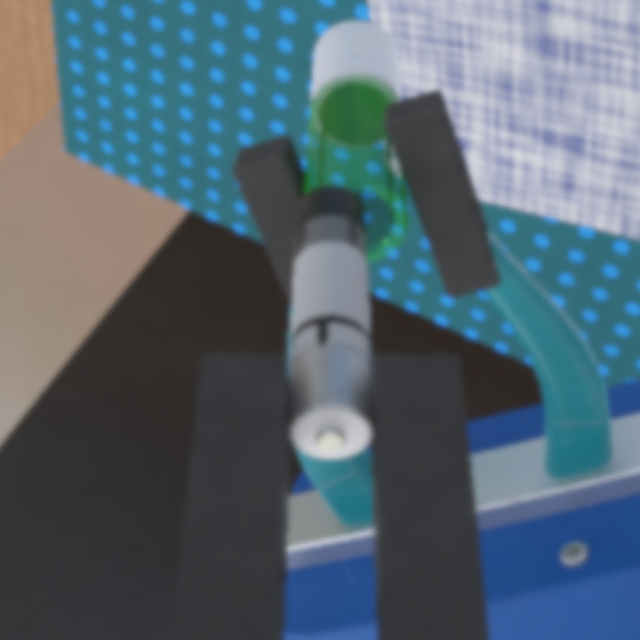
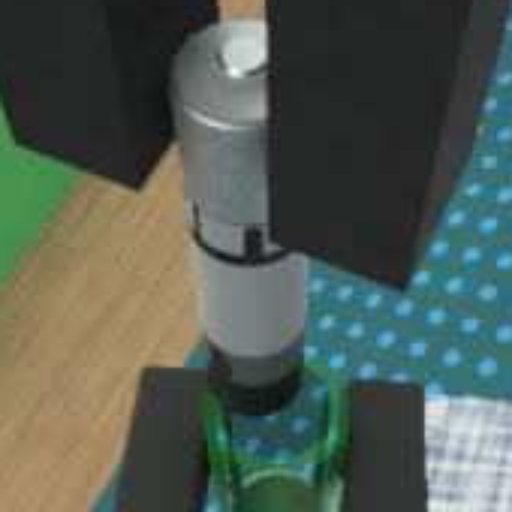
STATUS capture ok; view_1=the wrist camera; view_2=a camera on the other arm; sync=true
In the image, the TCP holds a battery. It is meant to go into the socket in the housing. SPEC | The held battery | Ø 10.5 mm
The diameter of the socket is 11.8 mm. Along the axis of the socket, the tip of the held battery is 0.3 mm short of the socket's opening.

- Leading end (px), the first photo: (330, 211)
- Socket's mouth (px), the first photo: (355, 223)
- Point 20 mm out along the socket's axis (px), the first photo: (354, 309)
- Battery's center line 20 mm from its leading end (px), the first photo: (330, 301)
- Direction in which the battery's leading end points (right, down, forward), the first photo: [0.00, -0.64, 0.77]
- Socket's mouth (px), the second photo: (276, 407)
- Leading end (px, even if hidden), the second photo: (255, 376)
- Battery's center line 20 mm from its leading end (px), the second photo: (251, 271)
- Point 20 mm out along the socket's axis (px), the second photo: (275, 300)
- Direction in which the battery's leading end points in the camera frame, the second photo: [-0.03, 0.44, 0.90]
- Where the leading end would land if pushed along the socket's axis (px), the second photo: (255, 378)
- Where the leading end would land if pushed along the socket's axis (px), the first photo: (330, 210)

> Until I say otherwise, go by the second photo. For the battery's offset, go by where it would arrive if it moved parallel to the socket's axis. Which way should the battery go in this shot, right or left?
It should go right.

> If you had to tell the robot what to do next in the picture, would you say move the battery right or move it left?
I'd say move it right.

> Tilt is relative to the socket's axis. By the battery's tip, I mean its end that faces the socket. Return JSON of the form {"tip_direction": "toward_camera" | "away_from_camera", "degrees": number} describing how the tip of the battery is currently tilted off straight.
{"tip_direction": "away_from_camera", "degrees": 2}

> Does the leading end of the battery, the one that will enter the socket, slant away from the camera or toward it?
away

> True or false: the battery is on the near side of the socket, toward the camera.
False

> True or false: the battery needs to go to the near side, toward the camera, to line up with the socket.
True

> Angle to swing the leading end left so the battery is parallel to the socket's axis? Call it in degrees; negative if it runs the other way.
0

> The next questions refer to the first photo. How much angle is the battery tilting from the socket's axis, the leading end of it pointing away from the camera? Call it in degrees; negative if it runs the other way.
-2

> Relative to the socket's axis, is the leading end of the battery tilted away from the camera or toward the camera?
Toward
